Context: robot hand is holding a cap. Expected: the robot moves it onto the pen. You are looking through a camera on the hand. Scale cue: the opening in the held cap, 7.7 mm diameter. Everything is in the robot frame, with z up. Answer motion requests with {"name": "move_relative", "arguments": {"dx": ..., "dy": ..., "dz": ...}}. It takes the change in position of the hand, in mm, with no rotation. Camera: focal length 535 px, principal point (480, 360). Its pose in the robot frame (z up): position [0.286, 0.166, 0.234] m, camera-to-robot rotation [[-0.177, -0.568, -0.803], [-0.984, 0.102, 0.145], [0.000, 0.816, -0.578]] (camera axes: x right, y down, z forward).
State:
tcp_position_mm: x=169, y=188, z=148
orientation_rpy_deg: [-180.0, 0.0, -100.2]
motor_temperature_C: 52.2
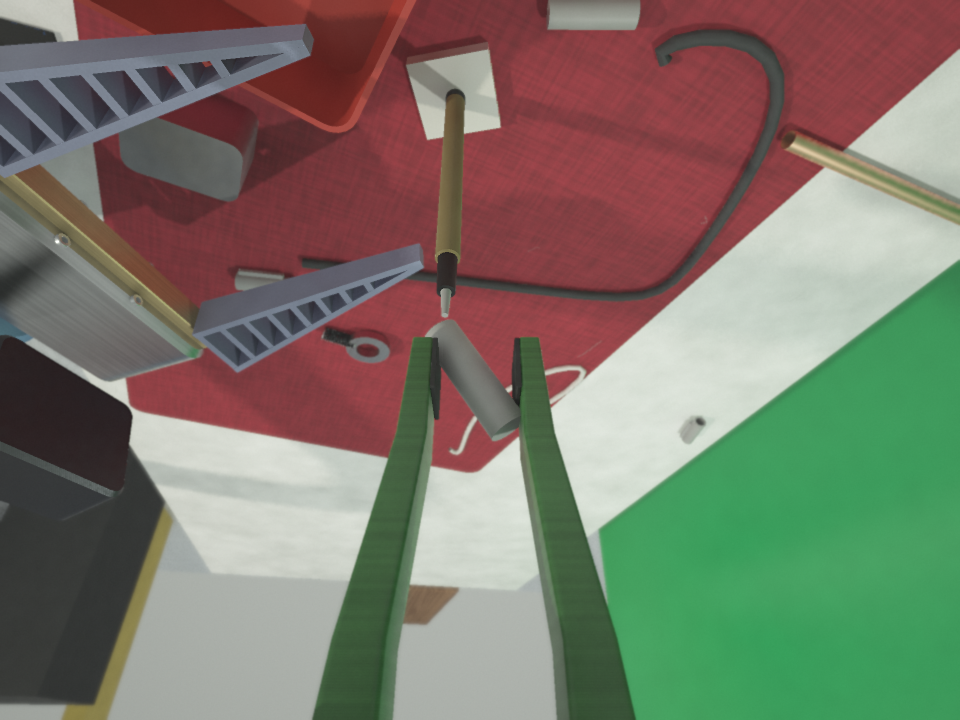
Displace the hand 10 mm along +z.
{"name": "move_relative", "arguments": {"dx": 0, "dy": 0, "dz": 10}}
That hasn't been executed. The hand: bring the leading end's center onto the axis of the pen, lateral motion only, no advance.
{"name": "move_relative", "arguments": {"dx": -6, "dy": 0, "dz": 0}}
